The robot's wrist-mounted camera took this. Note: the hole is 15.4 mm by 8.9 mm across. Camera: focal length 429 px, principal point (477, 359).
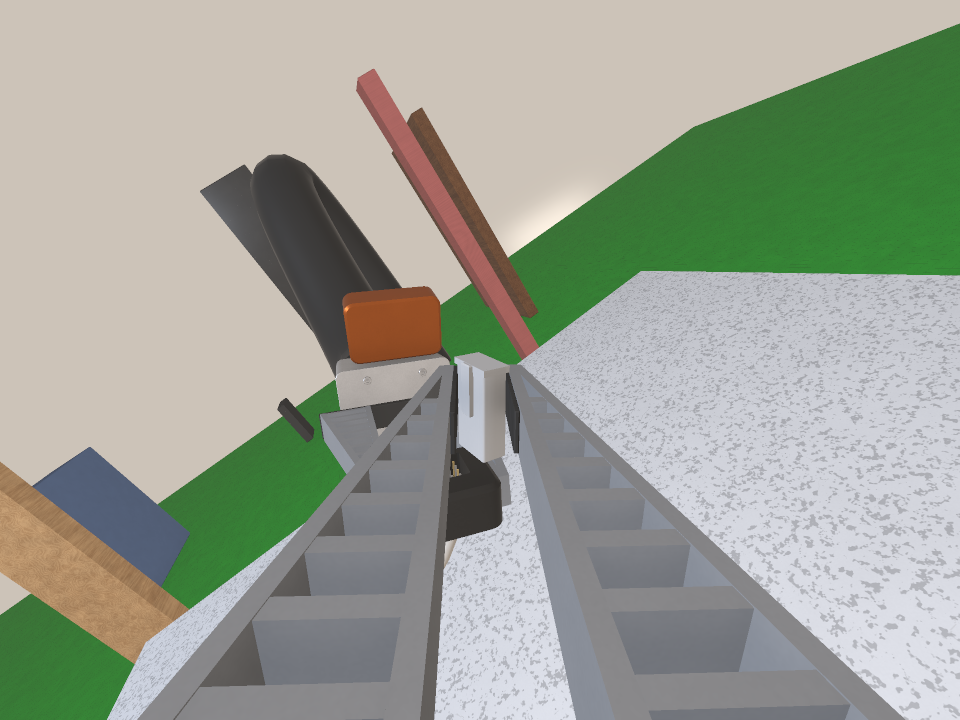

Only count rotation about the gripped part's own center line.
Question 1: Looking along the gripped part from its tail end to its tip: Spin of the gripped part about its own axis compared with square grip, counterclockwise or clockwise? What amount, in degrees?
counterclockwise, 32°

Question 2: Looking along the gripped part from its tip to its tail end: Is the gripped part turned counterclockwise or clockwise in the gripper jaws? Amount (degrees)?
clockwise, 32°

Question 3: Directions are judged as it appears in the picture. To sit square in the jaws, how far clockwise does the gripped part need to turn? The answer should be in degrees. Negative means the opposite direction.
32

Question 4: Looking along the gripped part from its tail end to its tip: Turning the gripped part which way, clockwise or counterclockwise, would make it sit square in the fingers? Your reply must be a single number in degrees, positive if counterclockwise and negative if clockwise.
-32
